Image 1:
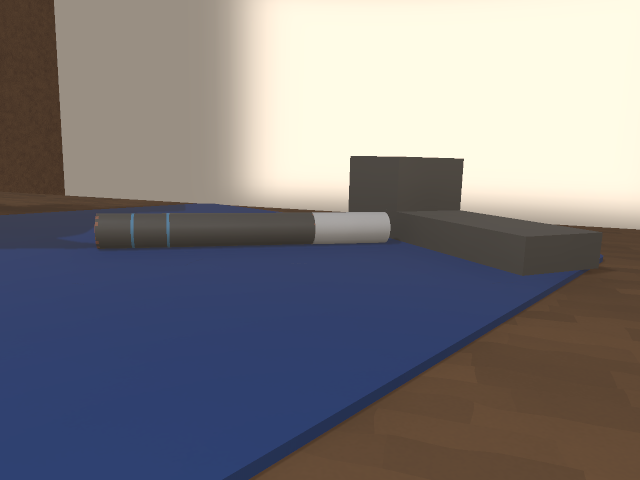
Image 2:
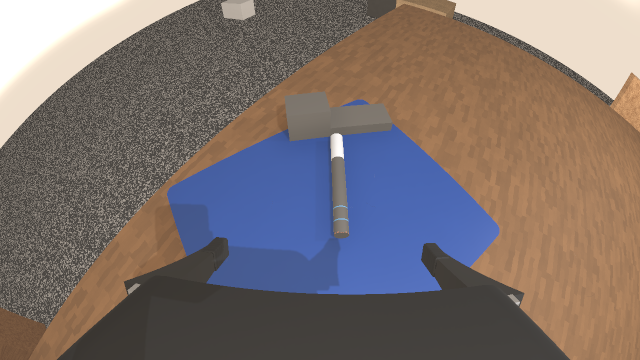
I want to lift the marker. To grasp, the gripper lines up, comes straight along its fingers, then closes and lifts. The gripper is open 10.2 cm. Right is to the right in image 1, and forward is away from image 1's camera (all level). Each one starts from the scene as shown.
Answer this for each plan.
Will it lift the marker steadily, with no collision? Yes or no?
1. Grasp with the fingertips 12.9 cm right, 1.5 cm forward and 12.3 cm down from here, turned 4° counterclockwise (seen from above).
Yes
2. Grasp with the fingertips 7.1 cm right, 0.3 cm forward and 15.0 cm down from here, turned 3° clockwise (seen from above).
No
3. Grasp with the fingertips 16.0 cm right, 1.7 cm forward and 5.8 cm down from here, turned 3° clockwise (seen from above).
No
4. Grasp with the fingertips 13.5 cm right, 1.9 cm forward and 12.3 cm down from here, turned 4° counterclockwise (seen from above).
Yes
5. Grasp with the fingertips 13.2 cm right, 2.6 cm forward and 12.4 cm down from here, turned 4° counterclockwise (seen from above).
Yes
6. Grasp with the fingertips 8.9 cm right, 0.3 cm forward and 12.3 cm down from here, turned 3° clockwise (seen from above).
Yes
